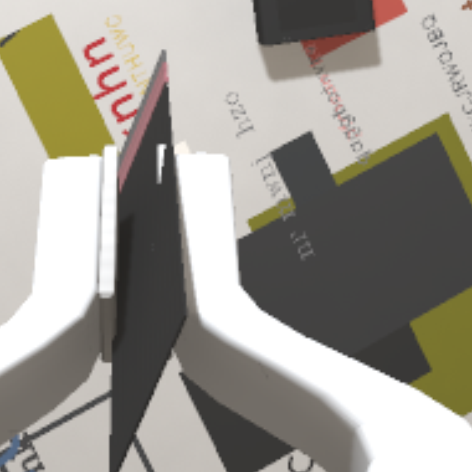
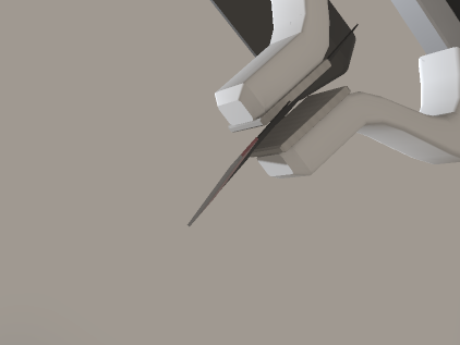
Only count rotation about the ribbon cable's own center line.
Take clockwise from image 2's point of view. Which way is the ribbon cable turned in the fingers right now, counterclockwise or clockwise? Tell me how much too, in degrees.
20° counterclockwise
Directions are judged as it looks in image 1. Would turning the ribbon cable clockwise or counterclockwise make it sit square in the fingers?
counterclockwise
